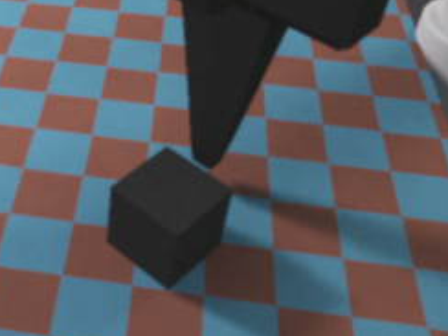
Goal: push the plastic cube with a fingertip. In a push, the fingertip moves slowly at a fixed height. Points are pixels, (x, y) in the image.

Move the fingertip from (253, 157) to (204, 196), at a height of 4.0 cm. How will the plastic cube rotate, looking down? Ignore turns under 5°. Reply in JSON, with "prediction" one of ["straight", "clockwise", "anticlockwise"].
{"prediction": "clockwise"}
